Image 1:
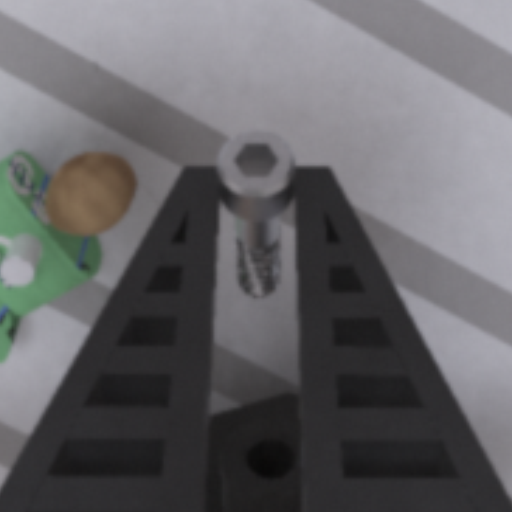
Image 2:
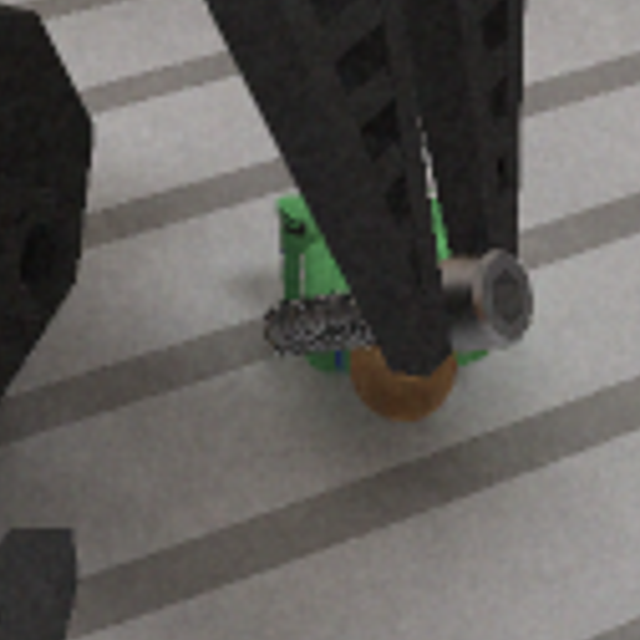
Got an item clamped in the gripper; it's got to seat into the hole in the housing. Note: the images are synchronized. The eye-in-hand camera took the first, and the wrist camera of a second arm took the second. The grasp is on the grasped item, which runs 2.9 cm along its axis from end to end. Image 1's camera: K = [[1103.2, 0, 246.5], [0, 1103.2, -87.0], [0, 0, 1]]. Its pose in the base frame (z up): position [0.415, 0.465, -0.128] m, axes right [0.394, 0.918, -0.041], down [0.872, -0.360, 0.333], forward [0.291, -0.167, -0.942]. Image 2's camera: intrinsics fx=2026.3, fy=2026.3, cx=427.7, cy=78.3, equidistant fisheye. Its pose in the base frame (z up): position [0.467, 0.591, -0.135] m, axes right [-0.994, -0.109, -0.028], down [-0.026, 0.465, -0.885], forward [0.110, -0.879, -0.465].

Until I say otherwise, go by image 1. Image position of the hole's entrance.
[271, 454]
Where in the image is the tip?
[259, 278]
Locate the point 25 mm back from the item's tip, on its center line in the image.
[256, 178]
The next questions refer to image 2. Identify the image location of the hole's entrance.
[44, 257]
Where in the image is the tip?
[281, 329]
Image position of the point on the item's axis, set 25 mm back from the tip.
[475, 301]
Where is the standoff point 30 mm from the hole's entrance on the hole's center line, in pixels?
[277, 327]
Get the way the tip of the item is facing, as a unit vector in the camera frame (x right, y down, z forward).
[-0.78, 0.18, 0.60]
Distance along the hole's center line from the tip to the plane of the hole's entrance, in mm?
29.8 mm
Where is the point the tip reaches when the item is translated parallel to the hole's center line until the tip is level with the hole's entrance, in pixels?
[51, 259]
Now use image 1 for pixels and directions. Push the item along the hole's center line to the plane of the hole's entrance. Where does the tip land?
[263, 449]
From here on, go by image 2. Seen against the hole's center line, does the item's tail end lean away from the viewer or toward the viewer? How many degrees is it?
Toward, 17°
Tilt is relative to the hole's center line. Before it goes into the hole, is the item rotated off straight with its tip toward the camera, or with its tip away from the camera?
It's rotated with its tip away from the camera.
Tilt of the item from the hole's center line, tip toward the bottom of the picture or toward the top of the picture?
Down
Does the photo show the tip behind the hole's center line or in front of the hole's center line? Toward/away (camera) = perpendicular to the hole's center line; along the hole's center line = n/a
Behind
